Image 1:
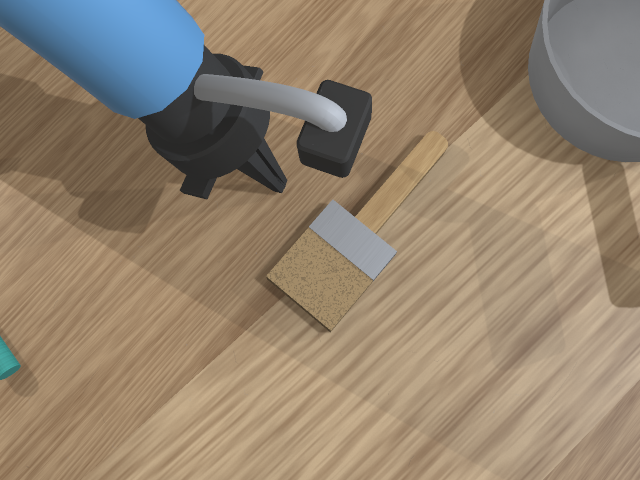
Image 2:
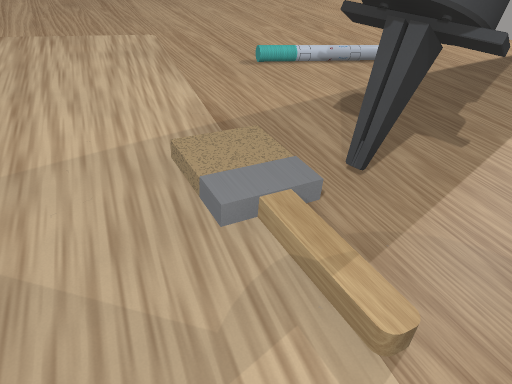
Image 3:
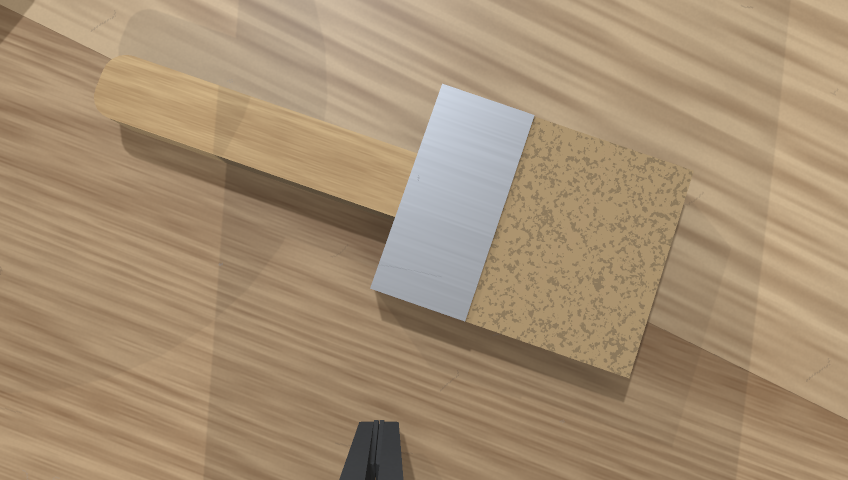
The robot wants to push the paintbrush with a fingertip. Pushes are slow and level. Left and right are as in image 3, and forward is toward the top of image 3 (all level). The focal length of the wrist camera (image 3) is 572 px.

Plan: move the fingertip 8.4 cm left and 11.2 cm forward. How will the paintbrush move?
It slides, and turns clockwise by about 10° (seen from above).
